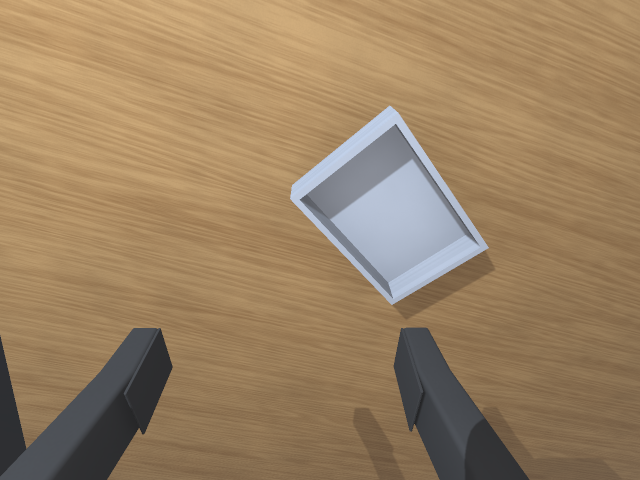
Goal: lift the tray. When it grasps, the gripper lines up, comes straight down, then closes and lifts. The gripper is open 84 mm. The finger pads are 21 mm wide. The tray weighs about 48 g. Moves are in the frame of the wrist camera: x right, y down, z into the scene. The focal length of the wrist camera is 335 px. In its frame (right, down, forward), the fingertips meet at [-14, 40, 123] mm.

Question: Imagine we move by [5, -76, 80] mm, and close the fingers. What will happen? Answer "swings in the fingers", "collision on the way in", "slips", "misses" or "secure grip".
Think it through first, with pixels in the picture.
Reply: Open fingertips: [235, 178] and [374, 179]
Their height above the table: 14 mm
Way in: clear.
The fingers overlap it by 8 mm from their tips.
Width at the pads: 26 mm
Once gripped, the pads press on it head-on.
Weight: about 48 g
Center of mass: [389, 214], 58 mm horizontally from the middle of where it's gripped
The pads can hold that.
Answer: secure grip
